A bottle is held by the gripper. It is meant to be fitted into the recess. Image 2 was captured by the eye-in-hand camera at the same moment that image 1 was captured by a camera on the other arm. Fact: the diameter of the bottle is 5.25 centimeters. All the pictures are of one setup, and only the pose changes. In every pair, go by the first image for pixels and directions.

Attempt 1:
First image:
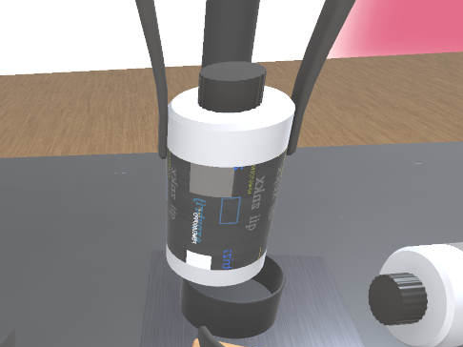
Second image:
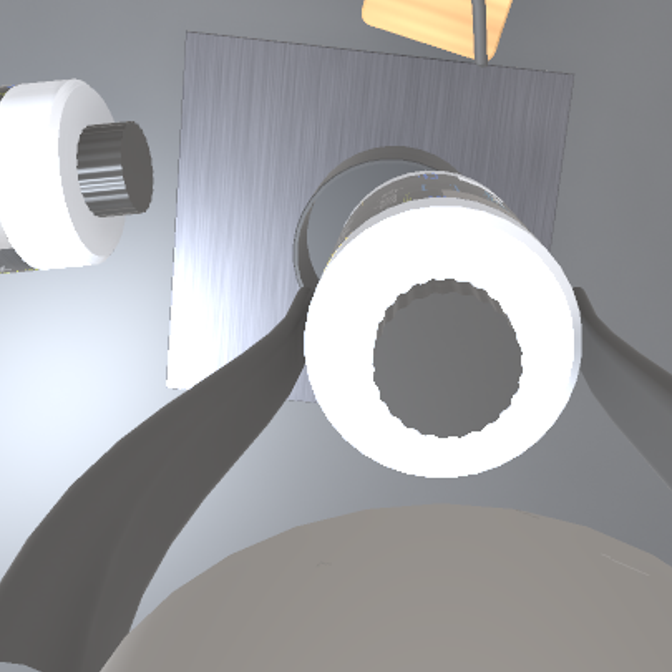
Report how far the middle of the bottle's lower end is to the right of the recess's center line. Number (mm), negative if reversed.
-11.0
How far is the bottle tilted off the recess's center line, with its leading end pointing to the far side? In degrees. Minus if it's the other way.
5
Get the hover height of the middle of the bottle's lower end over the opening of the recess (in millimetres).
9.8

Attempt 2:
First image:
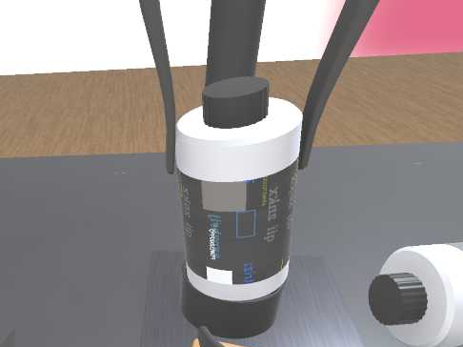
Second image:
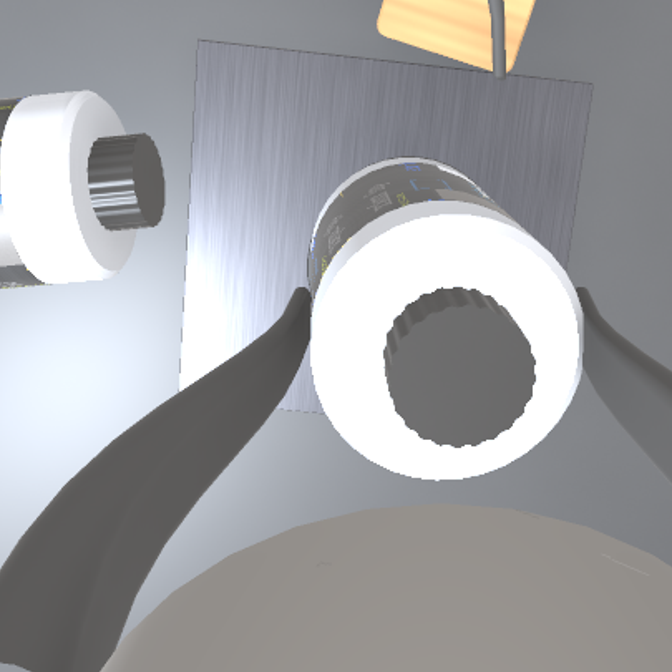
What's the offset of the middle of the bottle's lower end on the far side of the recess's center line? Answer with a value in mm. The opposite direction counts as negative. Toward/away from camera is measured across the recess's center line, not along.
-6.8
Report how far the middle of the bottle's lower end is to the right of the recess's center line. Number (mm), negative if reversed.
1.7
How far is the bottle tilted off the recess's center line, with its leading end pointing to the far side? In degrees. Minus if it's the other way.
4
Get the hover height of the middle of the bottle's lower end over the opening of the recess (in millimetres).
4.9

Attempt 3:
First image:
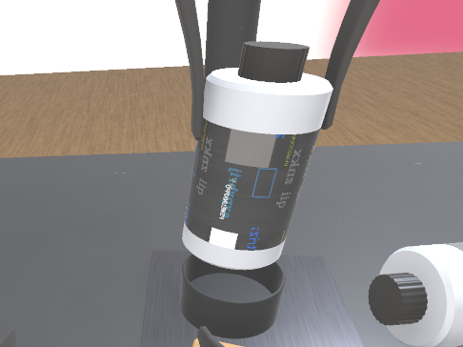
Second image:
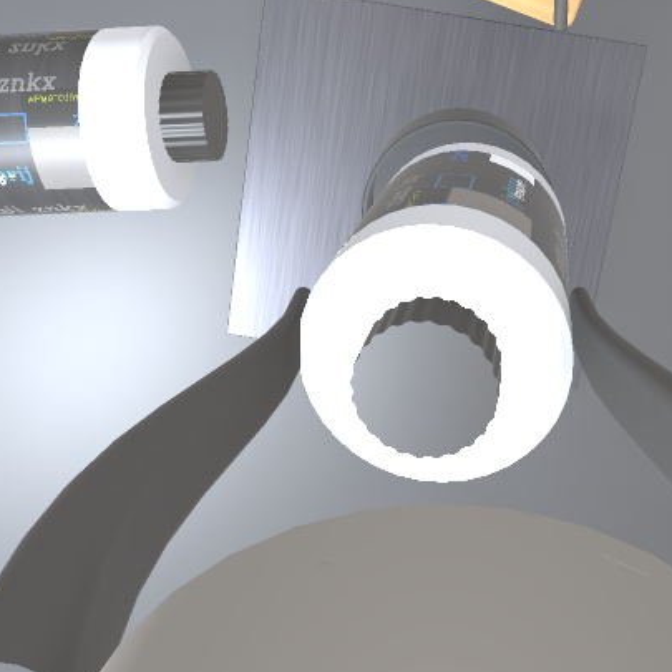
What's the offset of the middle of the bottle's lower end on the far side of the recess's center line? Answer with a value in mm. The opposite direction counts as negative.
0.4
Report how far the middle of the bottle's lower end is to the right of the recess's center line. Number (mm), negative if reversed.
-3.4
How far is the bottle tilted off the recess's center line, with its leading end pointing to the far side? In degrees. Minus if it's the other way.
-3
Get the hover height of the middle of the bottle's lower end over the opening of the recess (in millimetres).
16.3

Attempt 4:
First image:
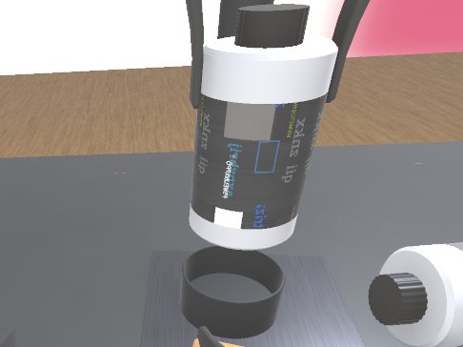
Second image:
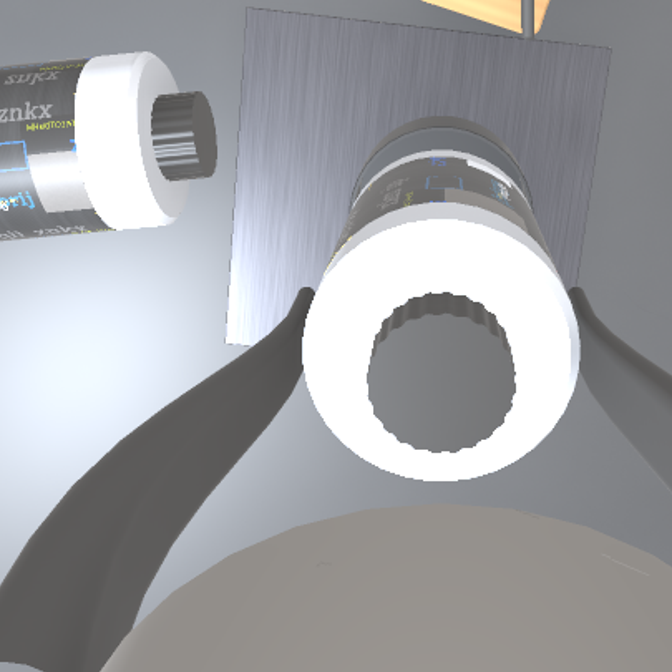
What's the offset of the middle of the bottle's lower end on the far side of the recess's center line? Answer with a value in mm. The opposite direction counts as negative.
0.0
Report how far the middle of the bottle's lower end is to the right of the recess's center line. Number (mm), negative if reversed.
0.0
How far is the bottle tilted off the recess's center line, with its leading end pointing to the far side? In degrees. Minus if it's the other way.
0
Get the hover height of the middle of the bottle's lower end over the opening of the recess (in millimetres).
29.5

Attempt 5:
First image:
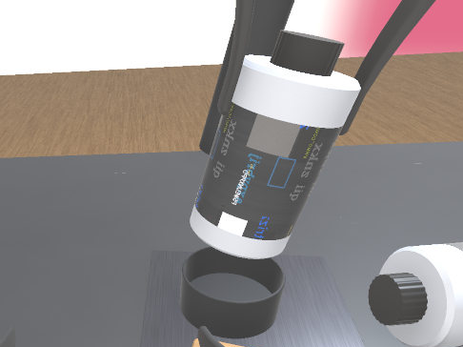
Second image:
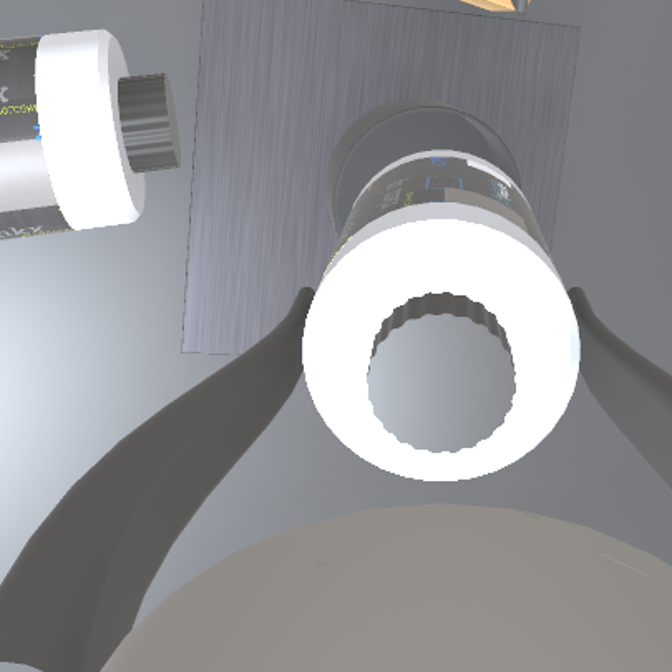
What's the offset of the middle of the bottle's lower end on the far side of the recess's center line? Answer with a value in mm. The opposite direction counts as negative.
7.2
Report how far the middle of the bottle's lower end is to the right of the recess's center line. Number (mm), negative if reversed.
-1.5
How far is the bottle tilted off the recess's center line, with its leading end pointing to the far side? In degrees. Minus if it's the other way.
-4
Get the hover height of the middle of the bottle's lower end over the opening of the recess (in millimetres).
19.6

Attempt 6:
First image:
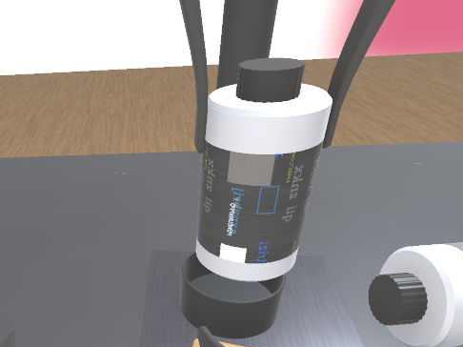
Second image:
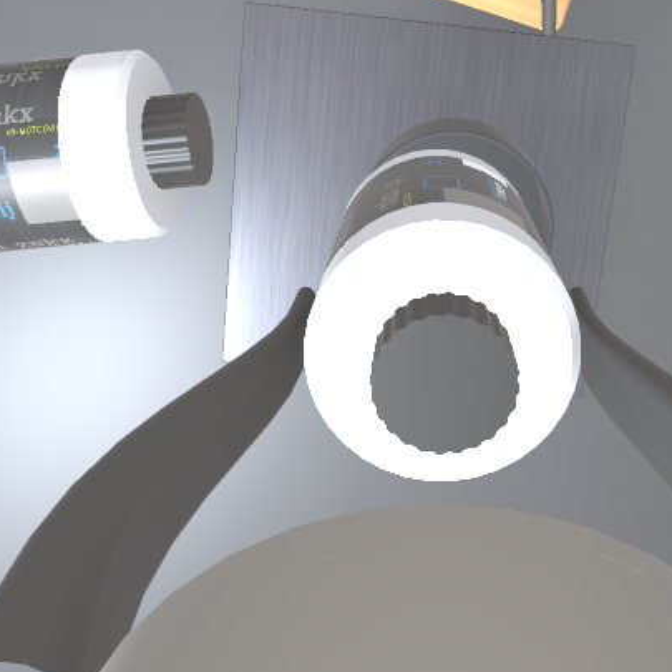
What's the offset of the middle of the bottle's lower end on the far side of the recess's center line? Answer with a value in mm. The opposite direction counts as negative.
2.7
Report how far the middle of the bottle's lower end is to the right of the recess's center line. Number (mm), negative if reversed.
4.7
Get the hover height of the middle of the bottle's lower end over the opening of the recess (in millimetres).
9.6
